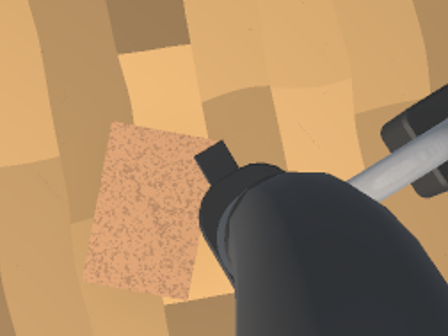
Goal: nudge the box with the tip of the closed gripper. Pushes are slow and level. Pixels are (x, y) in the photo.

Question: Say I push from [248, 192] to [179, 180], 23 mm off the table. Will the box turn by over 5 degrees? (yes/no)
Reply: yes
